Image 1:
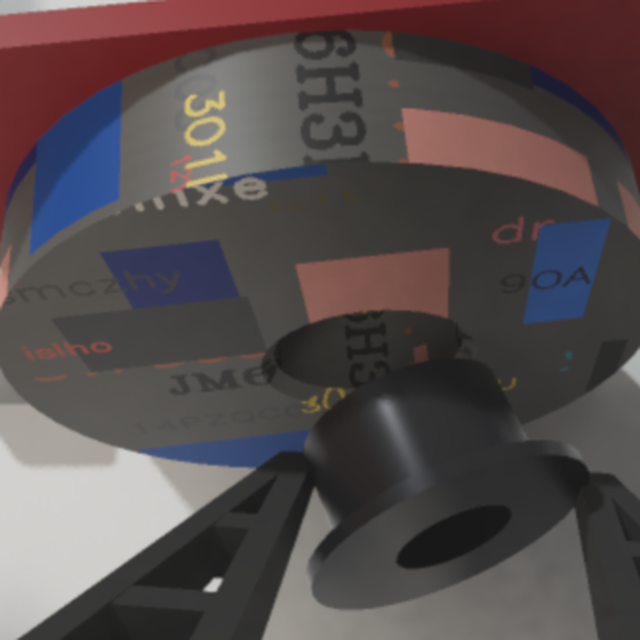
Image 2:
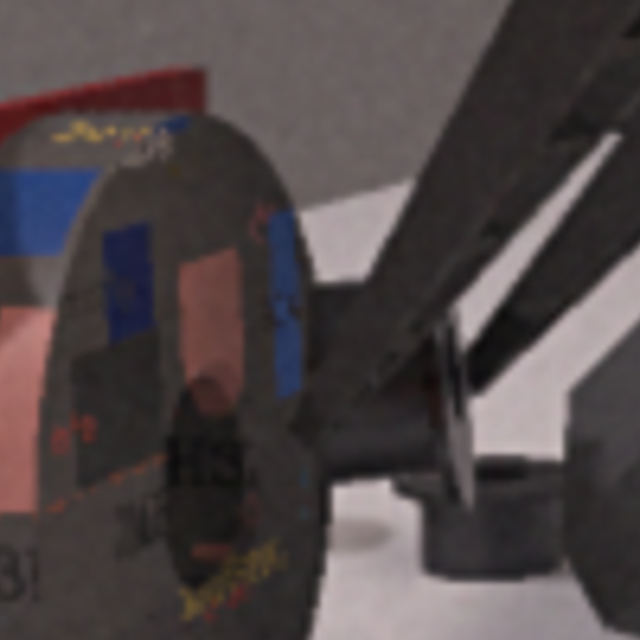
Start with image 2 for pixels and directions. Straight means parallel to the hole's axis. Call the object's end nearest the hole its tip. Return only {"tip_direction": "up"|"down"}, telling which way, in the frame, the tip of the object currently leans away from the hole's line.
{"tip_direction": "down"}

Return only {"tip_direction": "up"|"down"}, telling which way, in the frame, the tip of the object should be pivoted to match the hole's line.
{"tip_direction": "up"}

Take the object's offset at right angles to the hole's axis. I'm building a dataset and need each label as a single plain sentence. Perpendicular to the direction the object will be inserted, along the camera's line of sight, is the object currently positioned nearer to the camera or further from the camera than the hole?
It is positioned further from the camera.

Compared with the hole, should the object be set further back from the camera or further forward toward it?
Further forward

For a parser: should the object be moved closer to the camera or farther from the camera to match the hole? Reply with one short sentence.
It should be moved closer to the camera.

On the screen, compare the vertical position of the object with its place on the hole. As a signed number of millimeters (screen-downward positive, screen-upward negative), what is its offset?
-13.6 mm

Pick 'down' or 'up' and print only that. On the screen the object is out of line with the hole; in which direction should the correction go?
down

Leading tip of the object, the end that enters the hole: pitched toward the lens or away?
Toward the lens

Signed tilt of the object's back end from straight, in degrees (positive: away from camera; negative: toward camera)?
+14°
